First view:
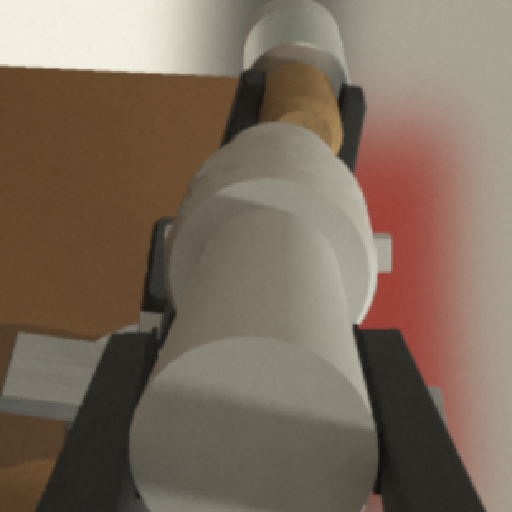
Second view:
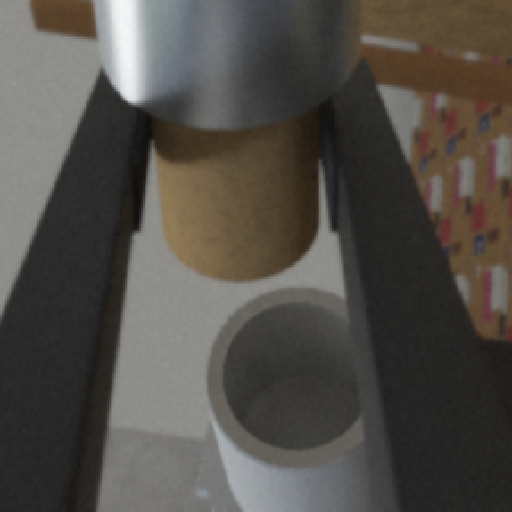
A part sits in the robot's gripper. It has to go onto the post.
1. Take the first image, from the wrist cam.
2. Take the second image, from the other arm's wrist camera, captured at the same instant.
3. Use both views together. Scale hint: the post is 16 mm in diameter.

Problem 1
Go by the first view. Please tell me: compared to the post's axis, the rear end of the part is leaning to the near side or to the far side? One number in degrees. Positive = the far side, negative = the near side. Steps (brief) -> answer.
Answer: If it were straight, the part would be seen about 25° from end-on
It's seen about 15° from end-on
Its rear end leans 25 - 15 = 10° to the near side, so its leading end points to the far side
Final answer: -10

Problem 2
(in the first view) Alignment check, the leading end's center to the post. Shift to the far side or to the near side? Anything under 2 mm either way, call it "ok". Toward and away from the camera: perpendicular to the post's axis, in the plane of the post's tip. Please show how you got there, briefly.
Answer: The first view: leading end at (277, 184), post at (301, 139)
The second view: leading end at (296, 372), post at (241, 230)
Let g be the gap along the axis, d the offset away from the first view's camera, and s the offset to the right in the first view
s ≈ -4.9 mm
In the first view it looks 7.1 mm out along the axis: 0.38 g + 0.92 d + 0.03 s = 7.1
In the second view it looks 15.9 mm out along the axis: 0.66 g + 0.72 d - 0.21 s = 15.9
Solving: g = 25.4 mm, d = -2.6 mm
Final answer: Far side

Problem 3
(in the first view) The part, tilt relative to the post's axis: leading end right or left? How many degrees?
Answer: 2° right
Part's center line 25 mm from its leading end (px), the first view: (273, 230)
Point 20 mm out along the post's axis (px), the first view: (305, 183)
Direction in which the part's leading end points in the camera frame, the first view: [0.07, -0.20, 0.98]
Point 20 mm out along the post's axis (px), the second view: (248, 353)
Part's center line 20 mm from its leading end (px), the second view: (308, 446)
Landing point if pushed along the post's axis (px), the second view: (293, 217)
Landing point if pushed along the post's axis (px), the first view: (275, 127)

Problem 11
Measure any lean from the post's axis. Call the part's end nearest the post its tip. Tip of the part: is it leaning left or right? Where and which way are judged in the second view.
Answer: Left.

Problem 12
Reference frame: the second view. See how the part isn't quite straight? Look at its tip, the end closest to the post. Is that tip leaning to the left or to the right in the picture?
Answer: Left
